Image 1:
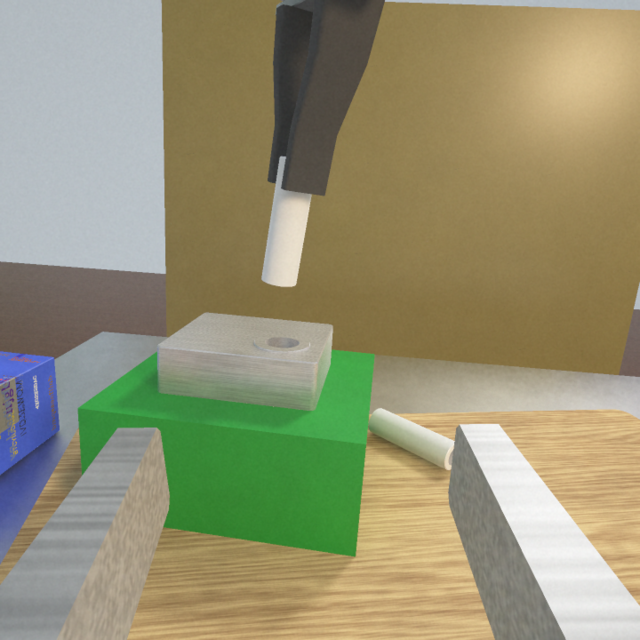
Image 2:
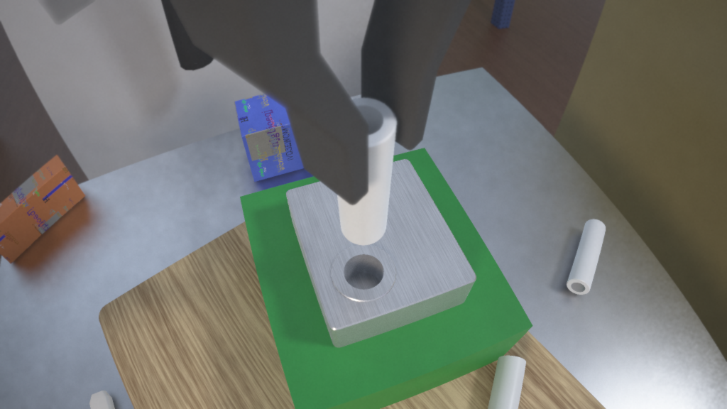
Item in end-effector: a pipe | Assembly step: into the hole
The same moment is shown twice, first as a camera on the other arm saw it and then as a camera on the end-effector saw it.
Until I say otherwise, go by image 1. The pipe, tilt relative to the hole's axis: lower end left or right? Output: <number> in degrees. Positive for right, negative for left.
-7
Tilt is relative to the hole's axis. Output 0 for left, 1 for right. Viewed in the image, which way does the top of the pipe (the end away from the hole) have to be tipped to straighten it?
0
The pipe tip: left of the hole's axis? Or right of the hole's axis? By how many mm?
left, 3.4 mm
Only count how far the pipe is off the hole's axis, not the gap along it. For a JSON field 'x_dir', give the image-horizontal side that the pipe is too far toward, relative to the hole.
left
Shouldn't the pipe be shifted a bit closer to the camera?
Yes
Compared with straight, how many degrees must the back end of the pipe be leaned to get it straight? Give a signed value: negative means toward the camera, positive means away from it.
+5°
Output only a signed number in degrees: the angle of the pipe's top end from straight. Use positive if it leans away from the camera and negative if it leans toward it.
-5
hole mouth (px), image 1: [282, 342]
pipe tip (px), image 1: [278, 281]
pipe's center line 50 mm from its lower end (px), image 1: [293, 193]
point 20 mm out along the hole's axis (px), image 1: [283, 309]
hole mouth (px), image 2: [363, 271]
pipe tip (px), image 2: [363, 224]
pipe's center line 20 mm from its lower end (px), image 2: [363, 201]
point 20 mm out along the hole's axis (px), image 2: [364, 250]
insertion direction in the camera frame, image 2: [-0.01, 0.62, 0.79]
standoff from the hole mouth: 36.0 mm
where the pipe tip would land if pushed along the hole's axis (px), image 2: [363, 264]
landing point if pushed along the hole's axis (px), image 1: [276, 341]
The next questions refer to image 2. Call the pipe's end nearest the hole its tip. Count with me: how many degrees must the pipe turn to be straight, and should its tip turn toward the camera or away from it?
8 degrees, toward the camera.
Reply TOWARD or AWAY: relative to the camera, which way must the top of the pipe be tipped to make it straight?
AWAY
